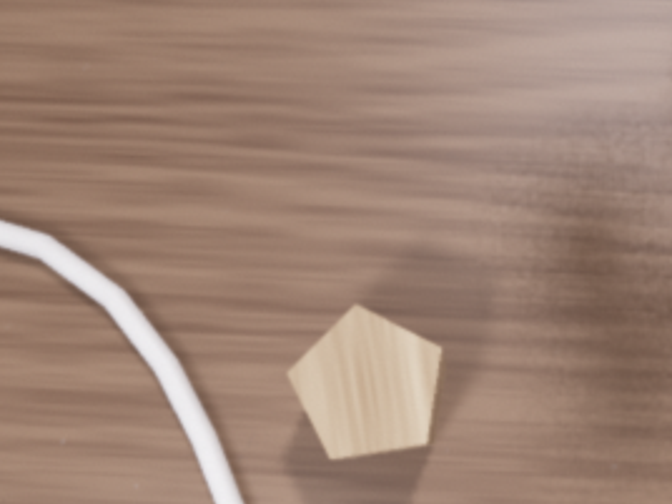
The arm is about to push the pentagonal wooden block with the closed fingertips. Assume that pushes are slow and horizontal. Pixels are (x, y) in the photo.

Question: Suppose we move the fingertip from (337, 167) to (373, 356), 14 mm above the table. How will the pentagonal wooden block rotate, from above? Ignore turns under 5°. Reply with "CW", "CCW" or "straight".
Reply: straight
